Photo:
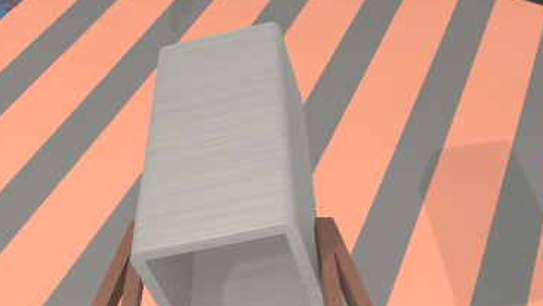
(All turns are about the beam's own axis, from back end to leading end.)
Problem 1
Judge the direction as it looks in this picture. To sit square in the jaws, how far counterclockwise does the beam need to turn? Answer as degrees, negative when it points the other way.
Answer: -16
